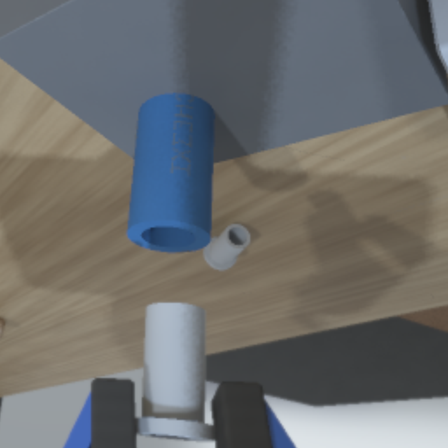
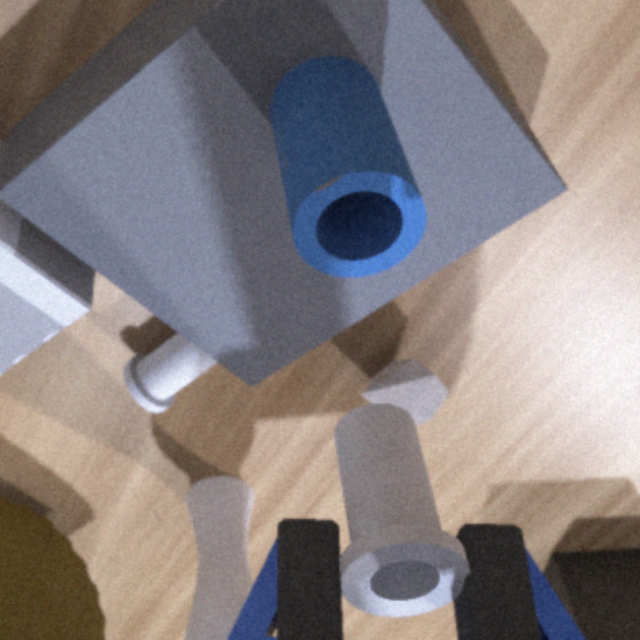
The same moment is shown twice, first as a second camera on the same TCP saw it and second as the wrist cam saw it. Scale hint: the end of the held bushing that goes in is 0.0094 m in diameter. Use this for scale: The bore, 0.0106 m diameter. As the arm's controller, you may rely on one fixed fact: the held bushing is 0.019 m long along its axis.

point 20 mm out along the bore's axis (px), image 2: (392, 345)
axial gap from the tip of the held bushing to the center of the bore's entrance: 18.9 mm
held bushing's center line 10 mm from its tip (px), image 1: (173, 373)
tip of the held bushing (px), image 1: (175, 310)
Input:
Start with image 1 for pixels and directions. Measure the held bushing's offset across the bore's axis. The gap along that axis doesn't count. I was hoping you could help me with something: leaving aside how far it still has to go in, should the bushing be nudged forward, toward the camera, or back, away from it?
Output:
back
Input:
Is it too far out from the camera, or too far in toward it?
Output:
Too far in toward the camera, 15.1 mm.
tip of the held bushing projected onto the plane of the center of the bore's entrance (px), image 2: (348, 318)
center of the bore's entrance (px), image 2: (359, 226)
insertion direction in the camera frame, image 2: [-0.06, -0.63, 0.78]
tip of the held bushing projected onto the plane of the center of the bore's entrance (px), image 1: (181, 204)
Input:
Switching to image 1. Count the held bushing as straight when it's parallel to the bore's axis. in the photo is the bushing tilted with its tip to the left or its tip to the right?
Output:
left
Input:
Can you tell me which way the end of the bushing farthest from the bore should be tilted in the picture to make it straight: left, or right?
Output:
Left
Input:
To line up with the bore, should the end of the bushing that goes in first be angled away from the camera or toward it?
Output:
away
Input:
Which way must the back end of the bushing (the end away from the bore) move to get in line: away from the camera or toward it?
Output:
Toward it
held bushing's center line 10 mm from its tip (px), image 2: (389, 503)
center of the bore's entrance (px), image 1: (168, 237)
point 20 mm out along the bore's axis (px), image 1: (161, 338)
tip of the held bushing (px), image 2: (374, 431)
